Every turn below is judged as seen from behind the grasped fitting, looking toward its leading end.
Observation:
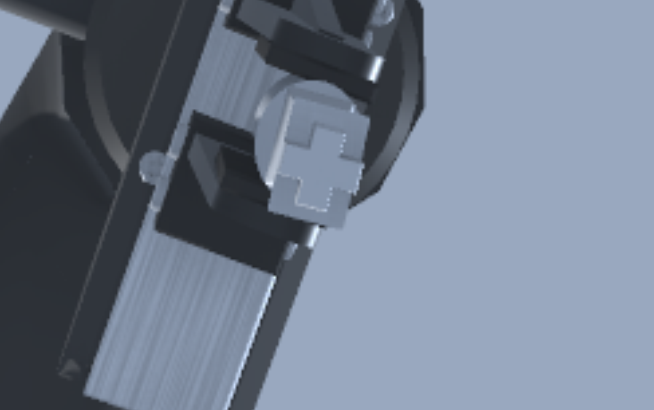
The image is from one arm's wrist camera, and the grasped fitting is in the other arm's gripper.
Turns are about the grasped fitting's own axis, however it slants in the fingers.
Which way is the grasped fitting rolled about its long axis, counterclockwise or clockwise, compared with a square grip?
Clockwise
